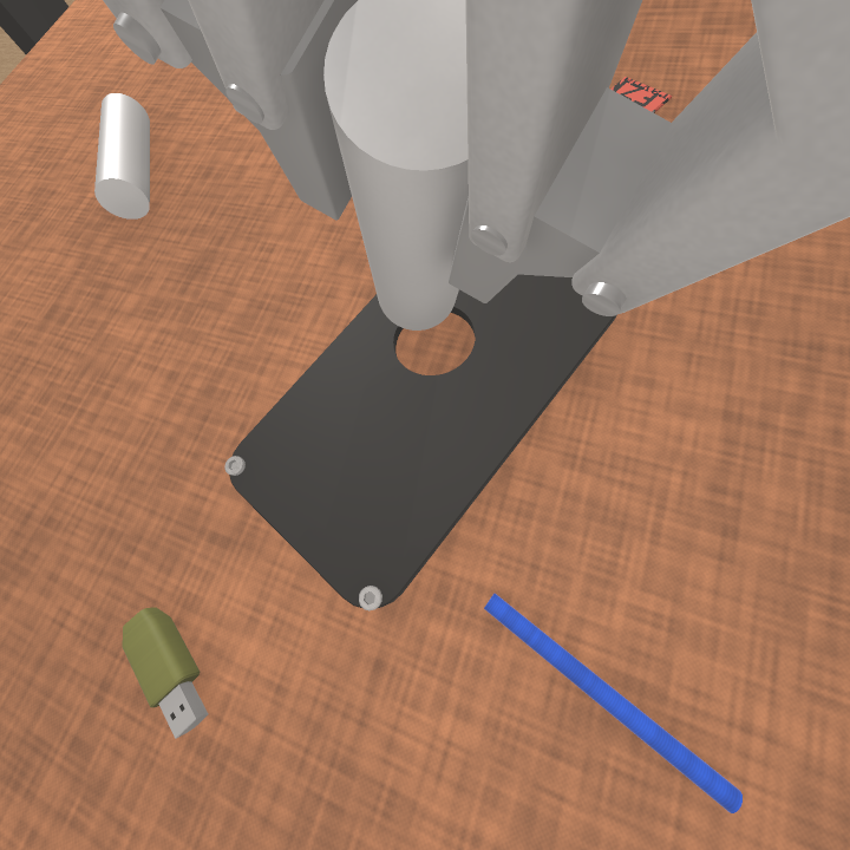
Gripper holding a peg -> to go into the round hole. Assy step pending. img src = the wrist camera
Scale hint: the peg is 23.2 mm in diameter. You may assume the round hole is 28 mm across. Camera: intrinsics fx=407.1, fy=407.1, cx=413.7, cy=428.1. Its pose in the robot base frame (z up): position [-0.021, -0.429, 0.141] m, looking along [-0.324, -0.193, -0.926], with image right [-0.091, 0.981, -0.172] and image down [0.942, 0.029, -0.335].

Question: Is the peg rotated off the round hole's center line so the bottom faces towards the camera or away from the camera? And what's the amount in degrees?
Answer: away, 20 degrees
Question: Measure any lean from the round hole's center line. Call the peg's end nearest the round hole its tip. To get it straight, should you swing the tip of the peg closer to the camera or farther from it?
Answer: closer
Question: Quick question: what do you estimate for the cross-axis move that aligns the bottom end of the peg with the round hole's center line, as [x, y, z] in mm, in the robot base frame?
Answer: [1.9, 2.1, 0.0]
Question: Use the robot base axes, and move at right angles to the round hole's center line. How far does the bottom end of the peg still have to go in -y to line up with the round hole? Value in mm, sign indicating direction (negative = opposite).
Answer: -2.1
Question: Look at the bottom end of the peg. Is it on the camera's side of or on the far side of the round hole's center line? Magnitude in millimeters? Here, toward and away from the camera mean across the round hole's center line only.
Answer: far side, 2.4 mm
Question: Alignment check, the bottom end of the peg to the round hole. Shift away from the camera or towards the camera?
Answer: towards
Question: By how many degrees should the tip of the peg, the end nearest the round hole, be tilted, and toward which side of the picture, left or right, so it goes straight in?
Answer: 6° to the right
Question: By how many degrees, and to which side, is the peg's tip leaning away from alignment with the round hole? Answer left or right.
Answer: 6 degrees, left
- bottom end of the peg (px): (417, 291)
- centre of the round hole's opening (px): (433, 338)
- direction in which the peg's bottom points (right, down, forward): [0.00, 0.02, 1.00]
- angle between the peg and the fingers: 0 degrees
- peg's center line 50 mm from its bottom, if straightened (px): (370, 108)
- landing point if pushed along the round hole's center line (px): (427, 333)
